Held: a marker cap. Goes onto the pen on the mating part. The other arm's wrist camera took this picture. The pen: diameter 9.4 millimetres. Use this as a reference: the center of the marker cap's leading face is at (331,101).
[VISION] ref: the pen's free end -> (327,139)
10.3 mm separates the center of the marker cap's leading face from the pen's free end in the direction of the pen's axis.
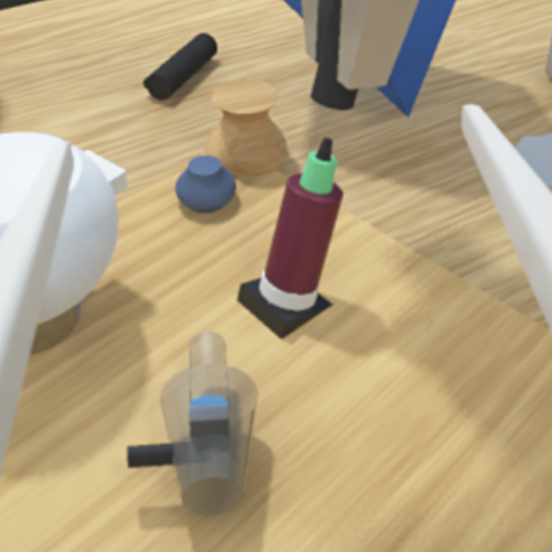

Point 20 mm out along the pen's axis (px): (345,74)
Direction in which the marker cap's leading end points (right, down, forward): [-0.21, 0.93, 0.32]
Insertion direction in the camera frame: [-0.21, 0.93, 0.32]
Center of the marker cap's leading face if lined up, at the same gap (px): (336,106)
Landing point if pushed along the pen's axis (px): (323,134)

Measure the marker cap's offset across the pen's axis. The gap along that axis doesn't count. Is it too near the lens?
No

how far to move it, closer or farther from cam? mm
closer, 3.0 mm

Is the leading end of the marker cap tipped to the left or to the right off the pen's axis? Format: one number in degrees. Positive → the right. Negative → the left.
0

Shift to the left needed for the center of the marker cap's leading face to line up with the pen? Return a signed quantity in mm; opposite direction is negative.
-1.7

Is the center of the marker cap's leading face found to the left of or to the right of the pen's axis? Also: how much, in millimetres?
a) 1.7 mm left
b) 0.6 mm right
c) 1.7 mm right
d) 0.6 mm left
a
